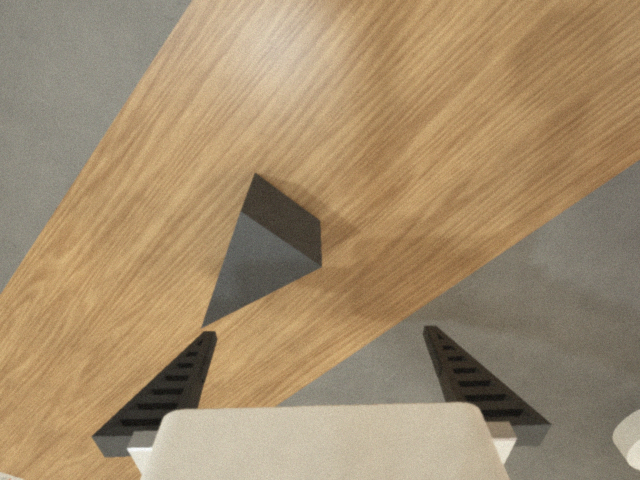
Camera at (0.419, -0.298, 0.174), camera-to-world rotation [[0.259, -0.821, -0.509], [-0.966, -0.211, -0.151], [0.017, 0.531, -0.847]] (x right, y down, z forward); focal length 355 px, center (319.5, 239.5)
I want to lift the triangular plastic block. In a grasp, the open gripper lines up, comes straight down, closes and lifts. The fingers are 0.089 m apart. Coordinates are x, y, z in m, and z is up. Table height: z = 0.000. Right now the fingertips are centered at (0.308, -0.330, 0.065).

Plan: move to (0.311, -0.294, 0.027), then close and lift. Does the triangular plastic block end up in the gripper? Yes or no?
Yes

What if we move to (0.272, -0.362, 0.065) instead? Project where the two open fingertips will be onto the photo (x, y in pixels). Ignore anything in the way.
(275, 396) and (454, 391)

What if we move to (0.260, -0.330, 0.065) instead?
(205, 401) and (383, 396)

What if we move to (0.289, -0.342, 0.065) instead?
(239, 368) and (431, 363)

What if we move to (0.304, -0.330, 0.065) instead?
(215, 342) and (419, 337)

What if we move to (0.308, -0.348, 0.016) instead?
(270, 274) and (431, 270)

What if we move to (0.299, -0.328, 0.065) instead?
(211, 348) and (411, 343)

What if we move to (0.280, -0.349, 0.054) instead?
(254, 361) and (430, 357)
